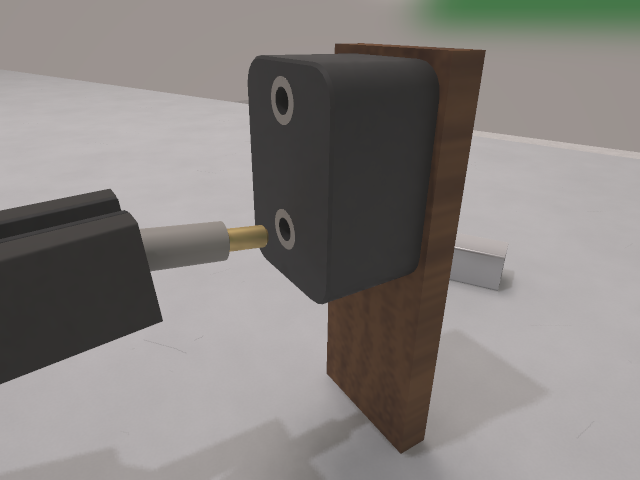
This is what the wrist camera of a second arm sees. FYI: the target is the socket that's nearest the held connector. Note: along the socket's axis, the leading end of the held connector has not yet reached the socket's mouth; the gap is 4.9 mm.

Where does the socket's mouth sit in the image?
(284, 229)

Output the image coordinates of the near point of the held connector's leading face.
(268, 235)

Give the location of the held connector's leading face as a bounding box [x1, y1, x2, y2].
[261, 228, 268, 243]

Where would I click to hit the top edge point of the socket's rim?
(281, 217)

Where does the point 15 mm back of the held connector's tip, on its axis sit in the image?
(205, 242)

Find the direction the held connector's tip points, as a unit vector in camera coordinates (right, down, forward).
[0.84, -0.11, 0.52]

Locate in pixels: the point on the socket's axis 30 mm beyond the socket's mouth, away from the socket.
(162, 258)

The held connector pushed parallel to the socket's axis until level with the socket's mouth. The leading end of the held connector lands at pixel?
(283, 231)

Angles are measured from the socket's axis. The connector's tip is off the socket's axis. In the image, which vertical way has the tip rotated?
Down

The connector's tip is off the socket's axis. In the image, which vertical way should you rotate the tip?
Up

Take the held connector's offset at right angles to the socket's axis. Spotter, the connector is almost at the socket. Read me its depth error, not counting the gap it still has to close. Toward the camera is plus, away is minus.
-1.3 mm
